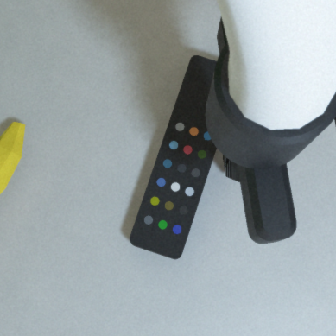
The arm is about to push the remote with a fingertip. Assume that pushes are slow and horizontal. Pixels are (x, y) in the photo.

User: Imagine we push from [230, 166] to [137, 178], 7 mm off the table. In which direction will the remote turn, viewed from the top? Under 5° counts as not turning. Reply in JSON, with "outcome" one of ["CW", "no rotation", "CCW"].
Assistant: {"outcome": "CW"}
